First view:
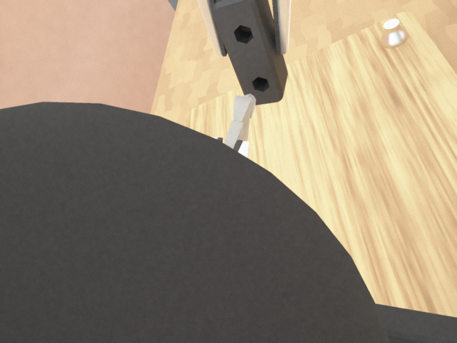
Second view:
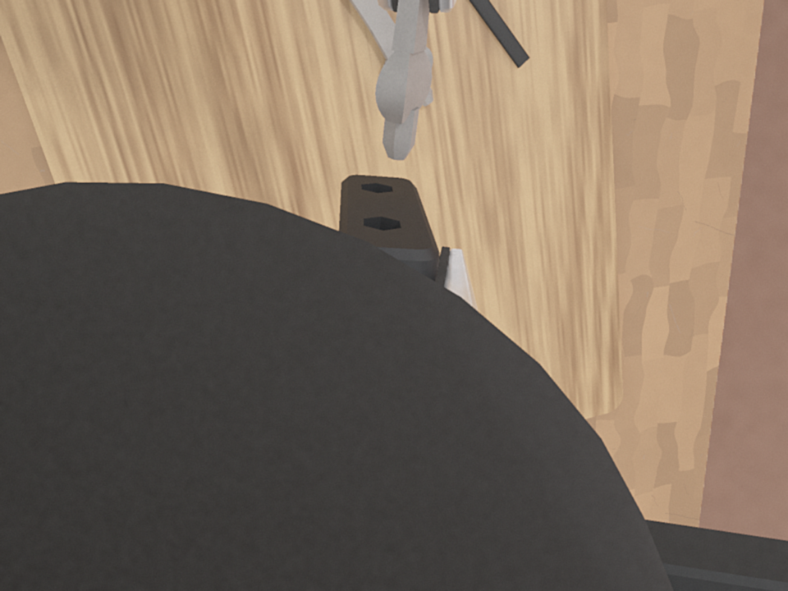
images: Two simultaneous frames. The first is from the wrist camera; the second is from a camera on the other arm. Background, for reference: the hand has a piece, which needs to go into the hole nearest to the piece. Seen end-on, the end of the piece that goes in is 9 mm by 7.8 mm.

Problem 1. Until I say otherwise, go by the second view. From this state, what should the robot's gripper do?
Tilt the piece's back end 3 degrees away from the viewer, pivoting on its tip. Roll it 21 degrees anticlockwise, as seen from its back end. Move the piece 5 mm to the left and 2 mm toward the viewer. Then push it straight in.
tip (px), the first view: [250, 97]
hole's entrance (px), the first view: [260, 84]
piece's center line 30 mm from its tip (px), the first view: [235, 134]
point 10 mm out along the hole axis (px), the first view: [257, 96]
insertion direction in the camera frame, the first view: [0.23, -0.76, 0.61]
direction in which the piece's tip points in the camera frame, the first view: [0.26, -0.72, 0.65]
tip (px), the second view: [396, 157]
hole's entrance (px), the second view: [377, 187]
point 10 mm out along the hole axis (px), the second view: [379, 151]
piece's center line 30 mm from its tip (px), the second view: [410, 38]
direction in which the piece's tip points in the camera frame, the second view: [-0.11, 0.87, 0.48]
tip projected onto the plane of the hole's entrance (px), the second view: [394, 187]
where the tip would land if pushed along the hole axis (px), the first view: [252, 87]
